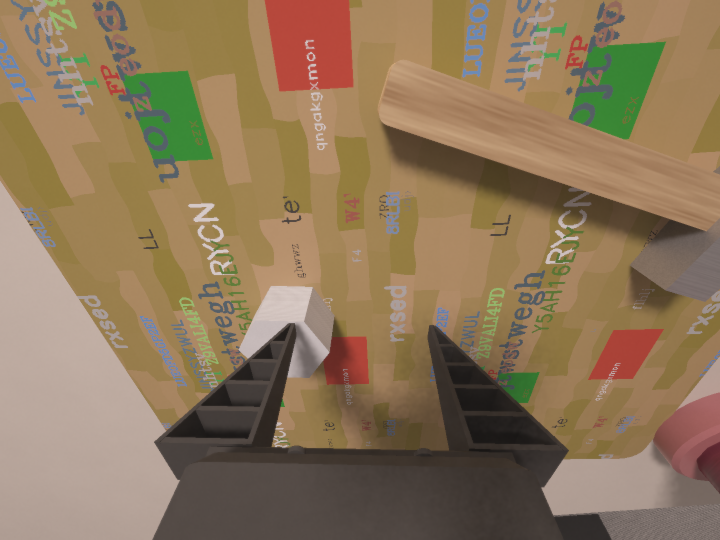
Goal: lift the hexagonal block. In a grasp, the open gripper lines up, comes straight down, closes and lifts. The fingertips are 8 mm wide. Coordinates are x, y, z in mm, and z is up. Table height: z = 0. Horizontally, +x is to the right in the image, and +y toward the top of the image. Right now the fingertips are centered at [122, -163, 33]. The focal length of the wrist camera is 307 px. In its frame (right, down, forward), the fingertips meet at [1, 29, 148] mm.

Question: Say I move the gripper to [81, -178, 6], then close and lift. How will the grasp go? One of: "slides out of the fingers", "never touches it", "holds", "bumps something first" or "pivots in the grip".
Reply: holds

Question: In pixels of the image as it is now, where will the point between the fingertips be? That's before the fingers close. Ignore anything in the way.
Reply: [292, 316]

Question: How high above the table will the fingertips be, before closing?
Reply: 6 mm

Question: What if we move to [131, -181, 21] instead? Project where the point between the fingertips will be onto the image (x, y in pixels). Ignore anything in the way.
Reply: [378, 339]

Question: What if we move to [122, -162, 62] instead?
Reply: [361, 379]
